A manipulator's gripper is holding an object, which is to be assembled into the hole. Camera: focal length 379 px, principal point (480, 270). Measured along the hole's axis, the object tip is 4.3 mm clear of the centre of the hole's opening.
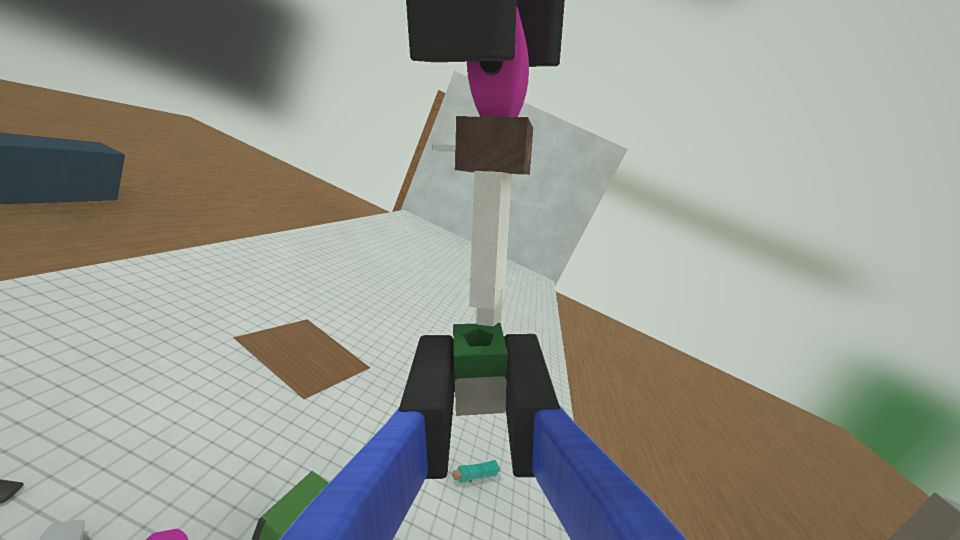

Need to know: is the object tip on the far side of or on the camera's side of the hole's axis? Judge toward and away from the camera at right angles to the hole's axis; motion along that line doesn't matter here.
Far side
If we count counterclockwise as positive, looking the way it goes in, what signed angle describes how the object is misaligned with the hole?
-17°
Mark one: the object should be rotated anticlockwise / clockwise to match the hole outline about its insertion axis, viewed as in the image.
anticlockwise
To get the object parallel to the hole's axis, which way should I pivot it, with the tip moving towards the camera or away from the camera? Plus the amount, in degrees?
Away, 13°
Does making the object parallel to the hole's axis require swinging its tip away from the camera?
Yes
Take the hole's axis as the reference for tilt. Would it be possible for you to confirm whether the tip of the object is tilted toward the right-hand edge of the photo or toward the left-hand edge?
It is tilted toward the left-hand edge.
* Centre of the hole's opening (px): (478, 337)
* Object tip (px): (487, 321)
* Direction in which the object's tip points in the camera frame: [-0.04, 0.97, 0.23]
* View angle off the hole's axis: 54°
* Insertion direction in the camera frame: [0.00, 0.90, 0.44]
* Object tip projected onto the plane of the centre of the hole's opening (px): (486, 333)
